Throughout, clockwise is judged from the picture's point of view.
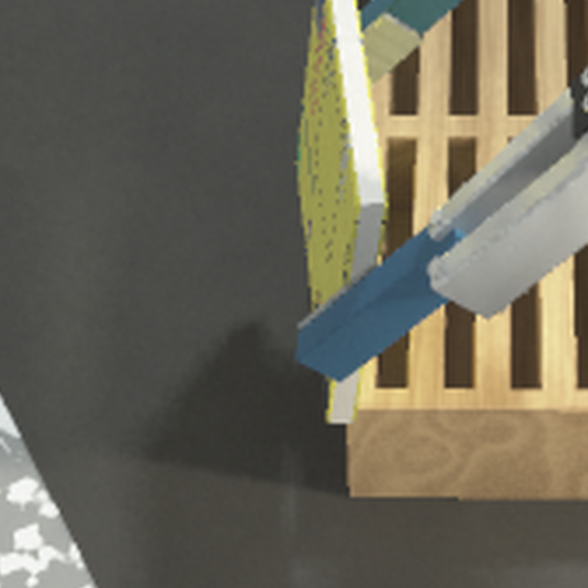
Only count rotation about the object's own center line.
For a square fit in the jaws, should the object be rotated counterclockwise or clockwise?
Clockwise
